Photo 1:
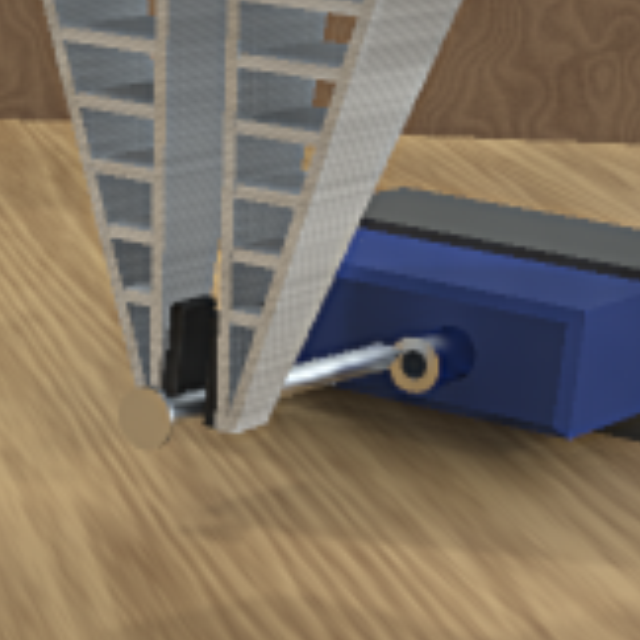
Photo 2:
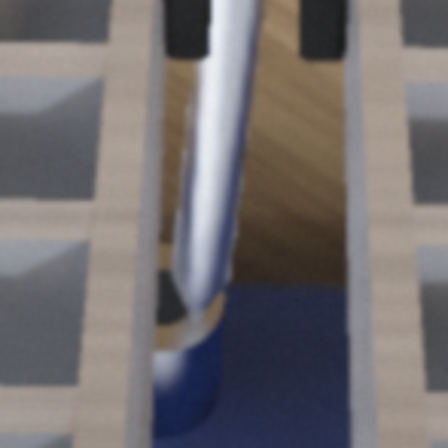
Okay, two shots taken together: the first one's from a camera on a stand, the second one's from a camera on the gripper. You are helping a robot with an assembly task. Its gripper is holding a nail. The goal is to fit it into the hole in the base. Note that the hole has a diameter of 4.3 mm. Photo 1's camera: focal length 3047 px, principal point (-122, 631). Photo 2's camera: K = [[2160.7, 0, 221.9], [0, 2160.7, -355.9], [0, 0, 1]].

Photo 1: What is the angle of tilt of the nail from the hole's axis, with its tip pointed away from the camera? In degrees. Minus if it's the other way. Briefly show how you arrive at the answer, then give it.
Tip at (401, 351)
50 mm back along its center line: (204, 403)
If it were straight, that would be at (219, 405)
The difference has a component of 14.1 px further from the camera
At about 6.19 px/mm, that's 14.1 / 6.19 = 2.3 mm
Its rear end leans asin(2.3 / 50) = 3° that way, so its tip points nearer to the camera
So: -3

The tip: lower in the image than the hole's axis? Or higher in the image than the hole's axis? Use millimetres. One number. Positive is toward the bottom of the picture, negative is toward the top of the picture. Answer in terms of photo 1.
-2.4

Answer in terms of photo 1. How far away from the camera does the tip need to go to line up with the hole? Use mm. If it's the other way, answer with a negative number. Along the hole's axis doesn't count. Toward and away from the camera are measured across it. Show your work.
Photo 1: tip at (401, 351), hole at (413, 364)
Photo 2: tip at (195, 318), hole at (162, 297)
Let g be the gap along the axis, d the offset away from photo 1's camera, and s the offset downward in photo 1
s ≈ -2.4 mm
In photo 1 it looks 1.2 mm out along the axis: 0.5 g + 0.87 d = 1.2
In photo 2 it looks 2.2 mm across the axis (right is positive): 0.91 d - 0.41 s = 2.2
Solving: g = 0.1 mm, d = 1.3 mm
So: -1.3

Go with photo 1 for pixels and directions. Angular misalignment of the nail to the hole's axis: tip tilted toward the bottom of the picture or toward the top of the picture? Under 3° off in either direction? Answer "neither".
neither
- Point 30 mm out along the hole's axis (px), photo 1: (309, 396)
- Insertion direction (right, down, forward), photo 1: [0.62, -0.21, 0.75]
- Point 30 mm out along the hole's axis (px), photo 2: (165, 17)
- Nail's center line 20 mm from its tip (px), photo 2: (216, 141)
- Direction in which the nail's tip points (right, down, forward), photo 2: [-0.07, 0.74, 0.66]
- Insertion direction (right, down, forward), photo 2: [-0.02, 0.74, 0.67]
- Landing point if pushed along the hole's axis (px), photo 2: (195, 319)
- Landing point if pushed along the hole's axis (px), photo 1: (401, 351)

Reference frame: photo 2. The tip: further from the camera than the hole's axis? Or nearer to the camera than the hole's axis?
Nearer

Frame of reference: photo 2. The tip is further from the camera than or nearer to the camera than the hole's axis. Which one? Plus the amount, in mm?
1.6 mm nearer
